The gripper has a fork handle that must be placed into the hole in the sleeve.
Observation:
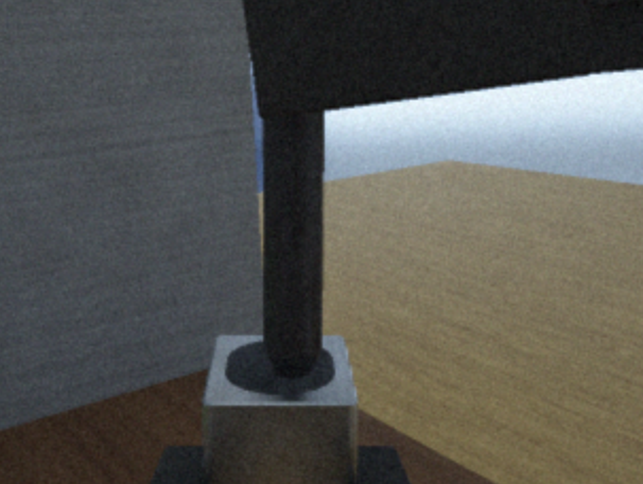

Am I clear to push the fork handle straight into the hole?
Yes. It's lined up and straight, so push it straight in.
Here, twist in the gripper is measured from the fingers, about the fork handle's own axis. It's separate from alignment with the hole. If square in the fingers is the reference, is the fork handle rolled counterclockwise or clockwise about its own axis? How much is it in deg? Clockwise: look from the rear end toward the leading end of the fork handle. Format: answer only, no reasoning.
0°
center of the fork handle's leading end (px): (292, 367)
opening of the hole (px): (280, 364)
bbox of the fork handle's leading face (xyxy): [275, 356, 310, 378]
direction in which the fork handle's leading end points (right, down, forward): [0.00, 0.99, 0.16]
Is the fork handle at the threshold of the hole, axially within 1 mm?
yes
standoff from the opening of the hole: 1 mm
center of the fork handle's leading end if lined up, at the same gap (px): (280, 361)
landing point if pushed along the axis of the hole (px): (292, 370)
